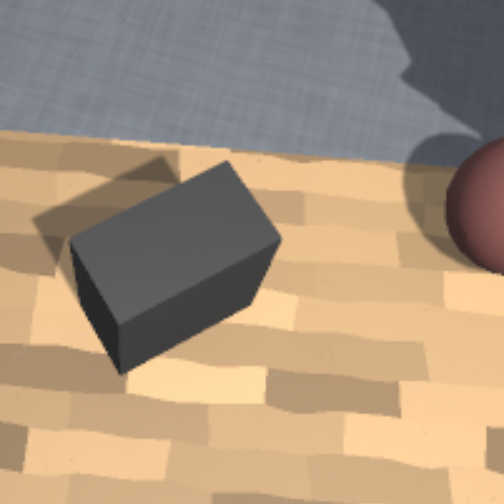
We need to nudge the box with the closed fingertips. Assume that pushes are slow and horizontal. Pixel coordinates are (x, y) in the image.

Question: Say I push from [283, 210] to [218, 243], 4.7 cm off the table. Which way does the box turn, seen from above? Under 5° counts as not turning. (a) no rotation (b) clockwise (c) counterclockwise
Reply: a
